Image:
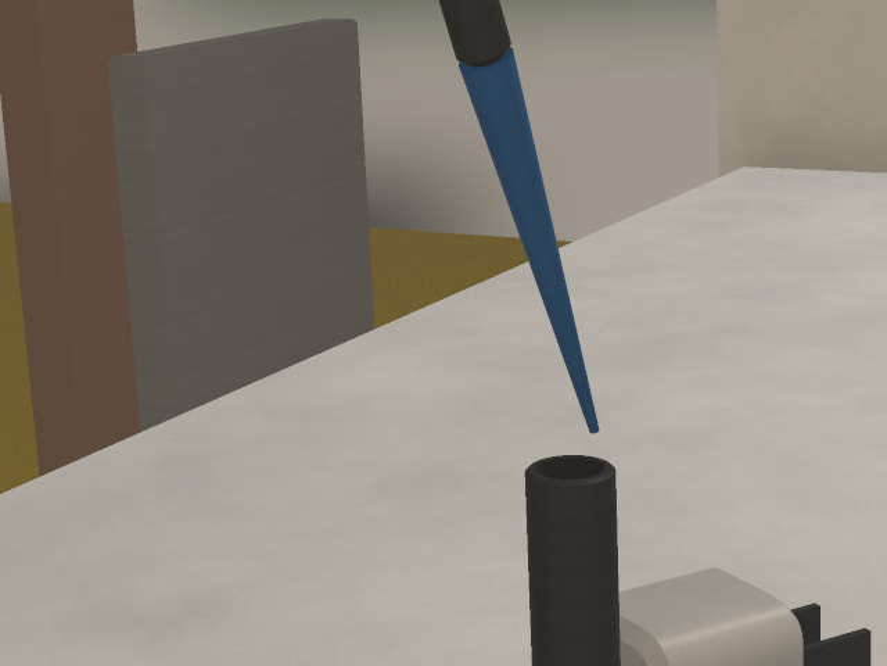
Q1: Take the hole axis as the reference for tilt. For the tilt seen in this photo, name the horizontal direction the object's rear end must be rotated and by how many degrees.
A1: Right, 12°

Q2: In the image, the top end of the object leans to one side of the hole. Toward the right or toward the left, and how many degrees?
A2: Toward the left, 12°

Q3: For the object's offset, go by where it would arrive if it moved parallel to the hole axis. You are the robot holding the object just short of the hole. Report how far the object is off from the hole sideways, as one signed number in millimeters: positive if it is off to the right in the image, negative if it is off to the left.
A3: +3 mm

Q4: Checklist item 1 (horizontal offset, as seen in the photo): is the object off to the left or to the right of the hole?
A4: Right

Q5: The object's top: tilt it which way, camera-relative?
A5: Away from the camera.

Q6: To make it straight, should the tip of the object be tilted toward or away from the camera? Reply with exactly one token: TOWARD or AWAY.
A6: TOWARD
